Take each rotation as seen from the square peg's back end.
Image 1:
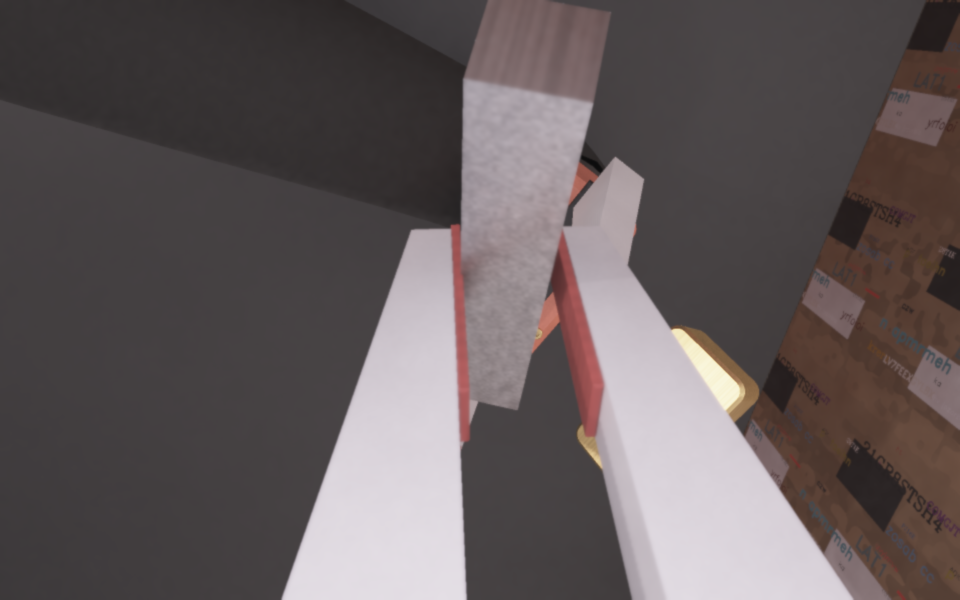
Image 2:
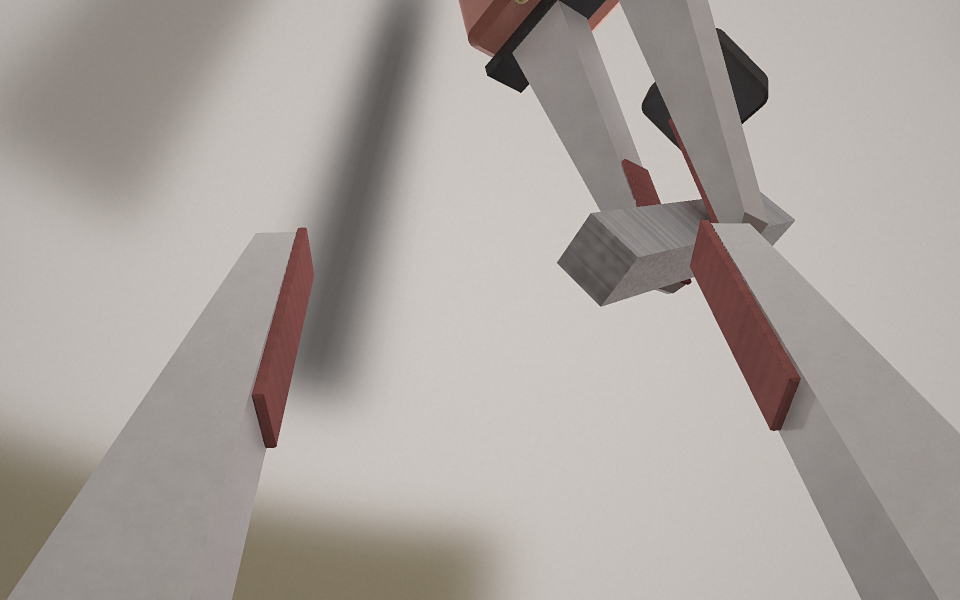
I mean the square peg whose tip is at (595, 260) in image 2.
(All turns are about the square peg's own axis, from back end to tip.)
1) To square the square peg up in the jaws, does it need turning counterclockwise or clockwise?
Counterclockwise
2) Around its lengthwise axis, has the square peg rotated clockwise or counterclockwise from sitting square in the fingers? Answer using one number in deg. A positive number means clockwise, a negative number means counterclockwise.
15.0
